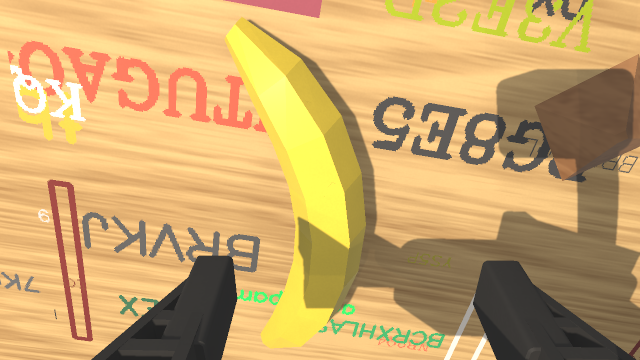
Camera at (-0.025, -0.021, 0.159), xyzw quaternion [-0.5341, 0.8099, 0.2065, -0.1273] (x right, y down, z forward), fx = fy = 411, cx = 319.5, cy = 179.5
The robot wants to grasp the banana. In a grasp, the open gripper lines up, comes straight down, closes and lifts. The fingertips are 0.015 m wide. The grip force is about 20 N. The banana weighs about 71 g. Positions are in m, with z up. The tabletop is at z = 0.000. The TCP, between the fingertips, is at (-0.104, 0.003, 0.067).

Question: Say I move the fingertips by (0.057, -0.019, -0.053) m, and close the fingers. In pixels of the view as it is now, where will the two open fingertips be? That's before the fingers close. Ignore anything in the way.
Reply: (234, 34) and (443, 37)

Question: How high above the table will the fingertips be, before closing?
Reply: 0.014 m

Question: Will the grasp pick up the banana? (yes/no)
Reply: no

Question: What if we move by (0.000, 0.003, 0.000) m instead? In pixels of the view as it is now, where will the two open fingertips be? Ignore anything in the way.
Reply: (227, 281) and (467, 285)

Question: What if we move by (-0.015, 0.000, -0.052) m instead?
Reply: (277, 219) and (445, 222)

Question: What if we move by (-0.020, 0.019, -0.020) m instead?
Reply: (226, 296) and (420, 299)

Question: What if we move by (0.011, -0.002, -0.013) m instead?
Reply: (233, 223) and (462, 227)
